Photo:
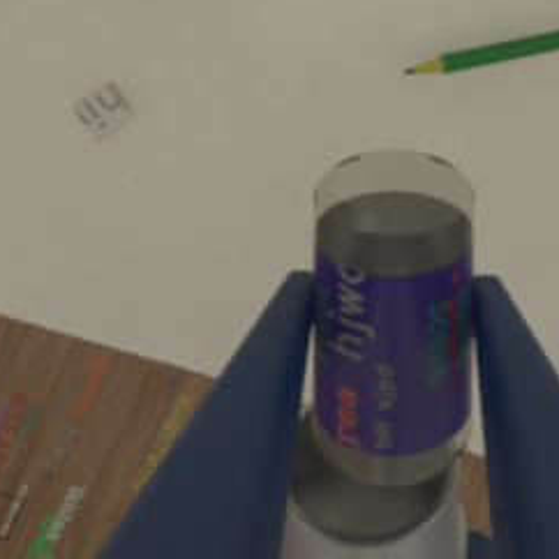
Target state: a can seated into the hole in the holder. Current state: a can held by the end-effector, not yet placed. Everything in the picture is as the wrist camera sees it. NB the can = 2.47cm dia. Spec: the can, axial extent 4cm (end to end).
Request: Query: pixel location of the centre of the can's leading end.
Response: (392, 433)
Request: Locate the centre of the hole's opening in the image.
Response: (366, 456)
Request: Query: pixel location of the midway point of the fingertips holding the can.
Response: (393, 290)
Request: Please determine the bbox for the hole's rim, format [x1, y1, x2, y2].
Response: [282, 390, 449, 534]
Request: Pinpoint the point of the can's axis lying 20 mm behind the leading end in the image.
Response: (393, 306)
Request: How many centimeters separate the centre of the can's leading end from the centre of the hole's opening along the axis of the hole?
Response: 0.4 cm
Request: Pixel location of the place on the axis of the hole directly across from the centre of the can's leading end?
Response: (366, 432)
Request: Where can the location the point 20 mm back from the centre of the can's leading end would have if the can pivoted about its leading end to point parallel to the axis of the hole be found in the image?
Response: (395, 315)
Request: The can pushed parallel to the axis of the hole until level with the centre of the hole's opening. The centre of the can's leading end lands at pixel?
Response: (391, 458)
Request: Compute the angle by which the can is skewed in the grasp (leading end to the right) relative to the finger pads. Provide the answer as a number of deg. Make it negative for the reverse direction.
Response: 0.9
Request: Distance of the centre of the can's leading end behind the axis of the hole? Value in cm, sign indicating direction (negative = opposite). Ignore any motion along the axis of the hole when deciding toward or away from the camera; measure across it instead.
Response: 0.0
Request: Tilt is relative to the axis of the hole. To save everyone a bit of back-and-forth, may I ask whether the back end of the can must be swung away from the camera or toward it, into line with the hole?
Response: Toward
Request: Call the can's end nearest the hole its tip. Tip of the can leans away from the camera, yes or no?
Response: No
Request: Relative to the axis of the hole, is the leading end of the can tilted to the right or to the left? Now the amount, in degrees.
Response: 0.7° right
